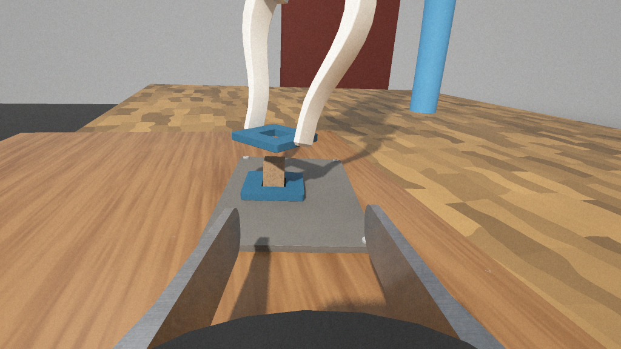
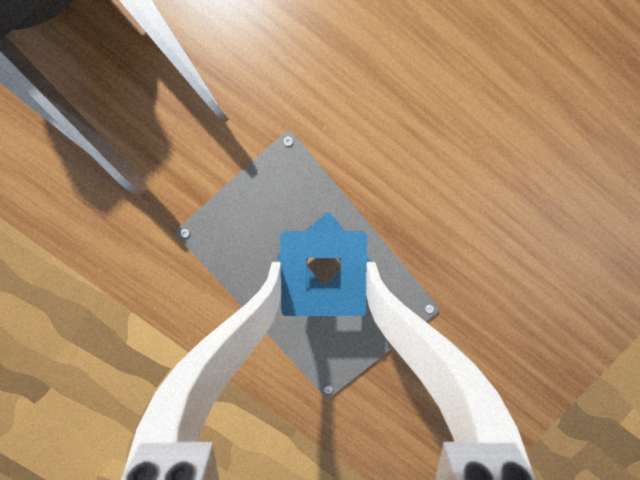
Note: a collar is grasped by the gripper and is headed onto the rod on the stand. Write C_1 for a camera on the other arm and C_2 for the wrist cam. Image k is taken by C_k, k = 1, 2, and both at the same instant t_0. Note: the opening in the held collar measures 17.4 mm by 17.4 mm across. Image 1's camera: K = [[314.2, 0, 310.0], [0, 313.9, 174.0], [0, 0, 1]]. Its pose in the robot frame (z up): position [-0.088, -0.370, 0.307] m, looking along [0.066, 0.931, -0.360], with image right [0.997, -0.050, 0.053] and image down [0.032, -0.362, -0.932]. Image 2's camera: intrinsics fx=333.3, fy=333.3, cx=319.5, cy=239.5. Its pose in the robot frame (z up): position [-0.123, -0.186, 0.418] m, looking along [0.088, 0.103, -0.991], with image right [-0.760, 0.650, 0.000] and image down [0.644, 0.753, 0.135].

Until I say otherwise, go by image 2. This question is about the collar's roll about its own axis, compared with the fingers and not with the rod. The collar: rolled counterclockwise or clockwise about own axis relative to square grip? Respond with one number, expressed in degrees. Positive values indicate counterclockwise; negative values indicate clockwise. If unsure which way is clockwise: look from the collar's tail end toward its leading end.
0
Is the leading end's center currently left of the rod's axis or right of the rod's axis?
left
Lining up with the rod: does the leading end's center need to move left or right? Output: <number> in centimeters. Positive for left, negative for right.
-0.10
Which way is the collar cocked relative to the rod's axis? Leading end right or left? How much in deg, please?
0°
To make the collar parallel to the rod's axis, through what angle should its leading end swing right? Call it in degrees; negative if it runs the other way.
0
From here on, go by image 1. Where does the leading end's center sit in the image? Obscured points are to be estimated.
(275, 140)
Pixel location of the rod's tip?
(274, 159)
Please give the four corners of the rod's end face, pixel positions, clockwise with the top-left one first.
(265, 156), (285, 156), (284, 163), (263, 162)
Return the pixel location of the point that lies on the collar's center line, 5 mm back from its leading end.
(275, 133)
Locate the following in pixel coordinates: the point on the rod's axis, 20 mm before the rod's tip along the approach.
(274, 132)
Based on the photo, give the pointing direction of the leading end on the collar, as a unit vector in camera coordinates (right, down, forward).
[-0.05, 0.93, 0.36]
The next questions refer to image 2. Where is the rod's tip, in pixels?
(325, 267)
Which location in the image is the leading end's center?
(323, 272)
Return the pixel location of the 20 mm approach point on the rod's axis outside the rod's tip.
(325, 275)
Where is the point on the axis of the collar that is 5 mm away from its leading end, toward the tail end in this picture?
(323, 274)
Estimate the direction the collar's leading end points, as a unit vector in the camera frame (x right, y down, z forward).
[0.00, -0.14, 0.99]
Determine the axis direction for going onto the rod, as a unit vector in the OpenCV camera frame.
[0.00, -0.14, 0.99]
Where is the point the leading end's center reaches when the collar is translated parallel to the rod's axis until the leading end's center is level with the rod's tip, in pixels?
(323, 266)
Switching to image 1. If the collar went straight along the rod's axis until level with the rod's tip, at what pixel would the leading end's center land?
(275, 160)
